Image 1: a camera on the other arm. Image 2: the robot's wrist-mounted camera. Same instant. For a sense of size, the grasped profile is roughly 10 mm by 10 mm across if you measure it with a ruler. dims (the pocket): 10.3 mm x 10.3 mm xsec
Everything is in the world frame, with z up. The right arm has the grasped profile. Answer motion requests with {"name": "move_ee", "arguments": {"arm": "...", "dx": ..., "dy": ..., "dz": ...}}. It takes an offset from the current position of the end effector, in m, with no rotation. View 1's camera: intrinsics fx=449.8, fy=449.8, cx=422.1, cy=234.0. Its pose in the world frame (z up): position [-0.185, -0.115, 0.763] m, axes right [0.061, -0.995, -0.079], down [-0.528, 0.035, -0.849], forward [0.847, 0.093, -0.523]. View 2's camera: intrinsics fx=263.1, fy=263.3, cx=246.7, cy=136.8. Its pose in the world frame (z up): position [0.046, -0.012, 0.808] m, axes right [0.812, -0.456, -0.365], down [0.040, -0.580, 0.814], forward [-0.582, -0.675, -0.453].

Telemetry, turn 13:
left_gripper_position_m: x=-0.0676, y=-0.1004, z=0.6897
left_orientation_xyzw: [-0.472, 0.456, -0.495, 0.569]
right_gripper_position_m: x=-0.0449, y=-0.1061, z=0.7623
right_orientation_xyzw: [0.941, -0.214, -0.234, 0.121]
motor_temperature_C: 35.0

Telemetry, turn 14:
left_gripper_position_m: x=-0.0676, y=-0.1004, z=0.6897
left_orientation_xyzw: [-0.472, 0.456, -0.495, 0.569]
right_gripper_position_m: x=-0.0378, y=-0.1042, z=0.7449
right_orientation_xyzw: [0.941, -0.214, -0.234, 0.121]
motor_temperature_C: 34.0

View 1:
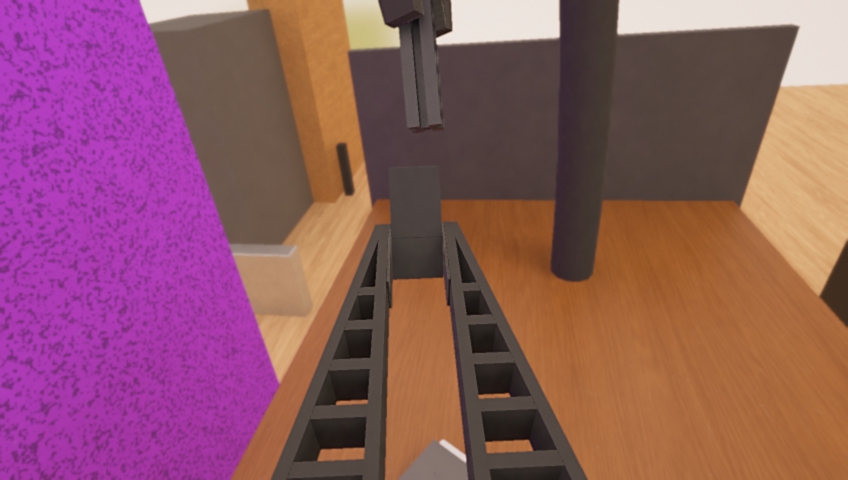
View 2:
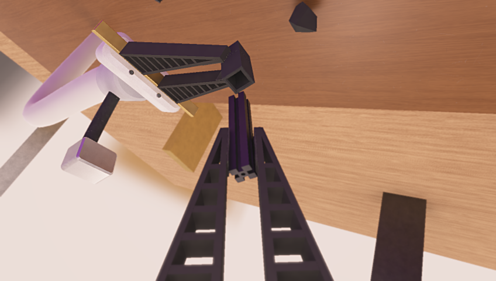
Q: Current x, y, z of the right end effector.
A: x=-0.0378, y=-0.1042, z=0.7449
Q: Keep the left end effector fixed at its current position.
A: {"name": "move_ee", "arguments": {"arm": "left", "dx": 0.0000, "dy": 0.0000, "dz": 0.0000}}
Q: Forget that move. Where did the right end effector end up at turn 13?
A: x=-0.0449, y=-0.1061, z=0.7623
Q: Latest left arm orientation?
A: [-0.472, 0.456, -0.495, 0.569]
